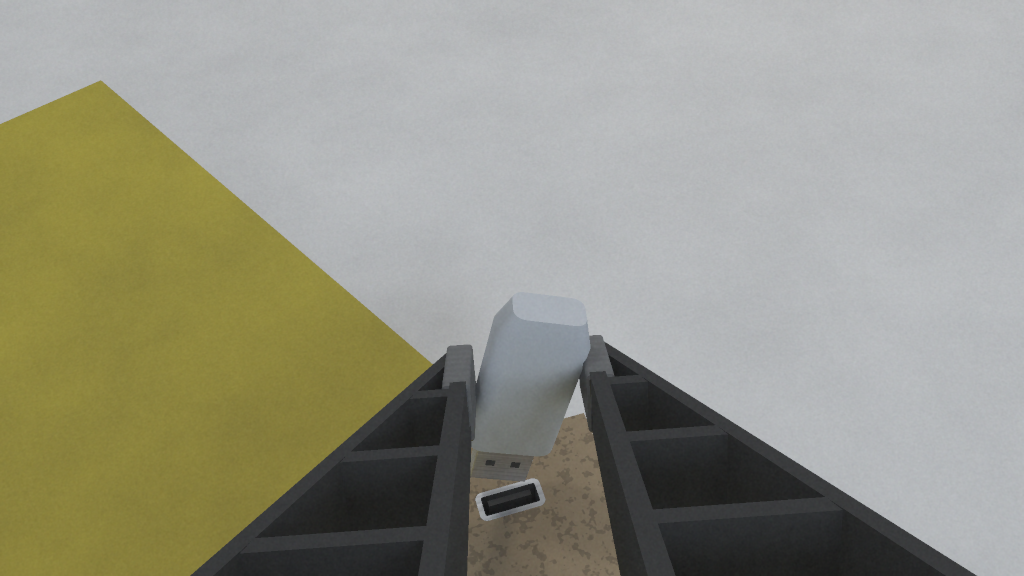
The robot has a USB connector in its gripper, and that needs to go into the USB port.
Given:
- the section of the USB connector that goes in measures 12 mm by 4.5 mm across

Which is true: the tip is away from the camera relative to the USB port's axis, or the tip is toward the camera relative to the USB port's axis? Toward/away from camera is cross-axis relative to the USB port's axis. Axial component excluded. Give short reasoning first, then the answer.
Tip at (497,471), USB port at (510,499)
Gap along the axis ≈ 6.5 mm
Pushed straight in, it lands at (499,487)
Its miss has a component of 12.9 px away from the camera
Scale that way ≈ 4.04 px/mm
Offset = 12.9 / 4.04 = 3.2 mm
So: away
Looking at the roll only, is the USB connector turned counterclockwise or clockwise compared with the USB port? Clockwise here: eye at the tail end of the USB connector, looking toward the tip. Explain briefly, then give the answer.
Across its tip, its midline runs from (469,469) to (524,473)
Matched to the USB port, that would run from (470,474) to (523,468)
So it's rolled about 13° clockwise
So: clockwise
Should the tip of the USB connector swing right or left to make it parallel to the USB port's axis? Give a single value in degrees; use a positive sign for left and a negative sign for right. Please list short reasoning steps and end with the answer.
Tip at (497,471)
30 mm back along its center line: (527,376)
If it were straight, that would be at (486,384)
The difference has a component of 42.4 px right
At about 5.27 px/mm, that's 42.4 / 5.27 = 8.0 mm
Its tail end leans asin(8.0 / 30) = 15° that way, so its tip points left
So: -15
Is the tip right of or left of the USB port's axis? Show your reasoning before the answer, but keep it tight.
Tip at (497,471), USB port at (510,499)
Gap along the axis ≈ 6.5 mm
Pushed straight in, it lands at (499,487)
Its miss has a component of 9.8 px left
Scale that way ≈ 4.6 px/mm
Offset = 9.8 / 4.6 = 2.1 mm
So: left
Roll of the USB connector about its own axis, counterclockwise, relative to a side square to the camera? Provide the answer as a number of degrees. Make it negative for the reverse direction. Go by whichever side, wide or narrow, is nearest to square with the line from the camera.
17
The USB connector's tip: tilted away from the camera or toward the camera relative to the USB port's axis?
toward
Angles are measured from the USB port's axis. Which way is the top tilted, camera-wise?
Away from the camera.
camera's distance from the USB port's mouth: 19.2 cm
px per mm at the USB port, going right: 4.6
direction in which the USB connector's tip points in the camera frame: [-0.21, 0.74, 0.64]
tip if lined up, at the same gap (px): (508,483)
